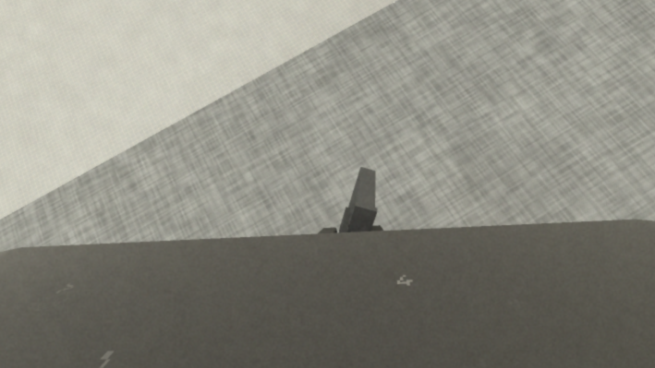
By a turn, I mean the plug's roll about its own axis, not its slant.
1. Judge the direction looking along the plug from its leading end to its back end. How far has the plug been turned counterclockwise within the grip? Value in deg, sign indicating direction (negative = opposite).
21
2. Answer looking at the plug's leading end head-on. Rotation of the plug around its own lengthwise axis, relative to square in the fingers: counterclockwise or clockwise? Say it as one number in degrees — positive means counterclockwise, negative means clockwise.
21
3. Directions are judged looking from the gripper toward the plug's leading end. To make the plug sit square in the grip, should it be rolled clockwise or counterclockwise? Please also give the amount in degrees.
21° counterclockwise
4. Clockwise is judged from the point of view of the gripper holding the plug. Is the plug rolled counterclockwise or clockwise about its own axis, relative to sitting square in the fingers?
Clockwise
